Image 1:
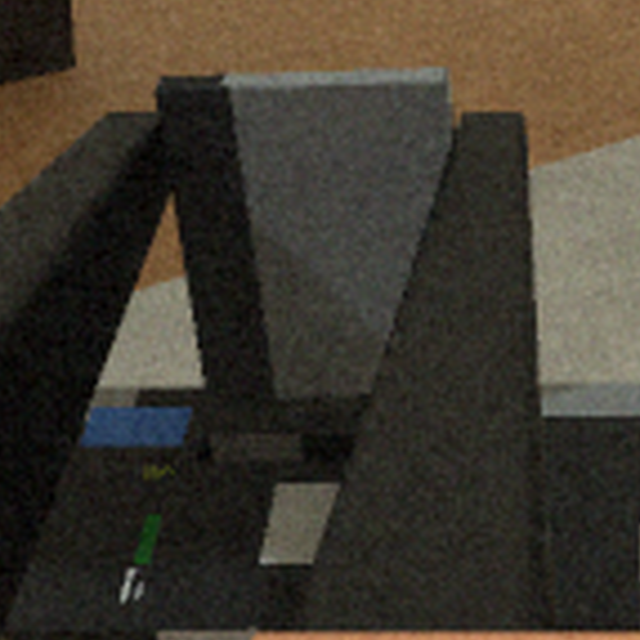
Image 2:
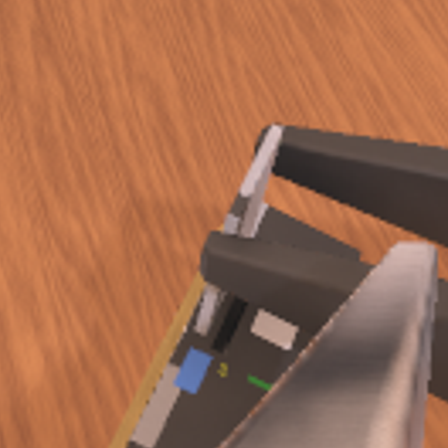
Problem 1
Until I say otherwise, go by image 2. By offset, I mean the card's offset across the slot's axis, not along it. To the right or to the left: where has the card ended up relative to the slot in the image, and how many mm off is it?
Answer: To the left, 4 mm
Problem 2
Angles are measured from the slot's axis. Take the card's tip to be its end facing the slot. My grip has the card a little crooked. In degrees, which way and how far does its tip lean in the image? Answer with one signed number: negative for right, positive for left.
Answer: -7.8°
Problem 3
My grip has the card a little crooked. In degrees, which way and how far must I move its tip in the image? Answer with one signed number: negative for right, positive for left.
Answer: 7.8°
